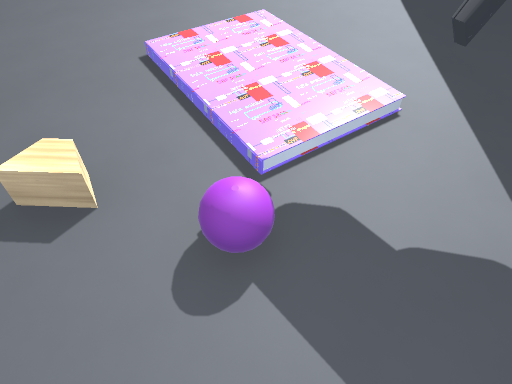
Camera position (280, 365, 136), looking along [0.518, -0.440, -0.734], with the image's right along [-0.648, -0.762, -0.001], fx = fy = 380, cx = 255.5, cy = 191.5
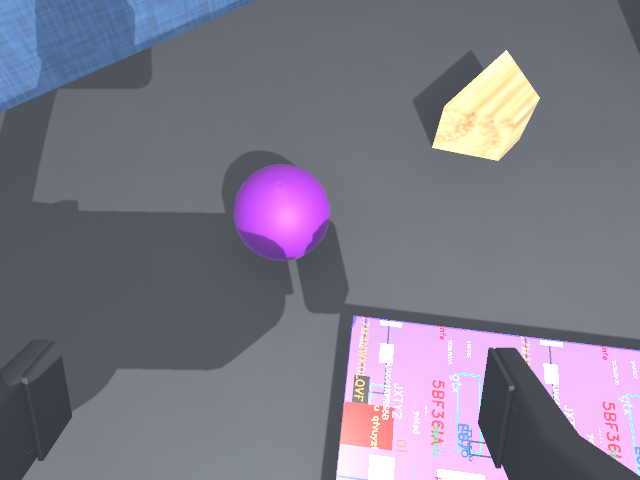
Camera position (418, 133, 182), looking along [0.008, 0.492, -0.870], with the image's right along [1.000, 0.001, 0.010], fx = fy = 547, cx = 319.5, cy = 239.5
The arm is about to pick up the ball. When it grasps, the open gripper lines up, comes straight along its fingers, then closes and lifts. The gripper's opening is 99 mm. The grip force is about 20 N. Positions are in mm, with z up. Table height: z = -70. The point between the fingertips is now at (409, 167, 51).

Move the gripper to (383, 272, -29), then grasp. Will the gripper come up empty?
Yes.

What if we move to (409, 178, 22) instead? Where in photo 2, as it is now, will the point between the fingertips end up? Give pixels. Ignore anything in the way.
(282, 370)

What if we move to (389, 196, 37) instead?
(211, 295)

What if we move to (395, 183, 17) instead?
(238, 361)

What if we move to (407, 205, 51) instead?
(273, 242)
